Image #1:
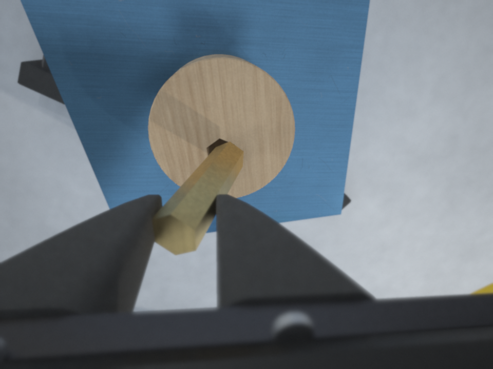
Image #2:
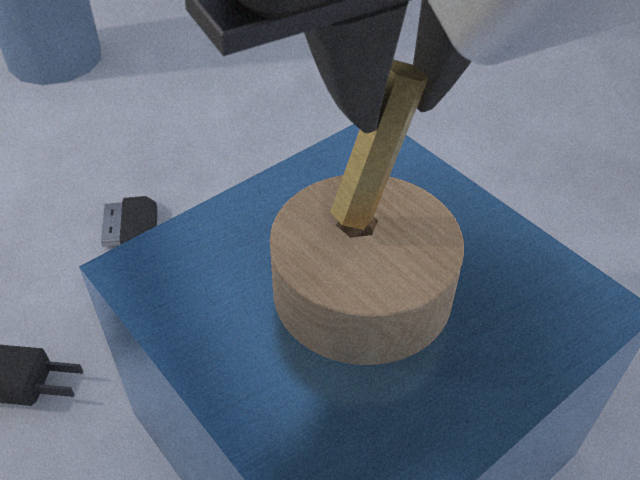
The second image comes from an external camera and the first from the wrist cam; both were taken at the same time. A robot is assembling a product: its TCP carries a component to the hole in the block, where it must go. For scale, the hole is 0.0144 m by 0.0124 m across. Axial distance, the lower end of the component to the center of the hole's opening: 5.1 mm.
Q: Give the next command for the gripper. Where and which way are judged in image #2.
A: Tilt the component's rear end 15 degrees left and 14 degrees to the near side, pivoting on its tip. Twist it 8 degrees counterclockwise, as seen from its rear end. Shift the component 0.2 cm right and 0.2 cm to the far side. Then guide it straight in.
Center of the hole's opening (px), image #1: x=221, y=153
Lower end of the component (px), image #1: x=229, y=156
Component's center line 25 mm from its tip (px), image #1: x=208, y=185
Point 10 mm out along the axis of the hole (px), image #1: x=222, y=163
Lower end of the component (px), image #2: x=350, y=216
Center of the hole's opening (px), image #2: x=357, y=222
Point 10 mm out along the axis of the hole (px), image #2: x=358, y=201
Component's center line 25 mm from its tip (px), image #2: x=376, y=150
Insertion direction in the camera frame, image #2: [-0.01, 0.68, 0.73]
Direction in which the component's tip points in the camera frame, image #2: [-0.28, 0.79, 0.55]
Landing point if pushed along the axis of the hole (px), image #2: x=350, y=227
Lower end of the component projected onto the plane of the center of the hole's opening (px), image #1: x=228, y=152
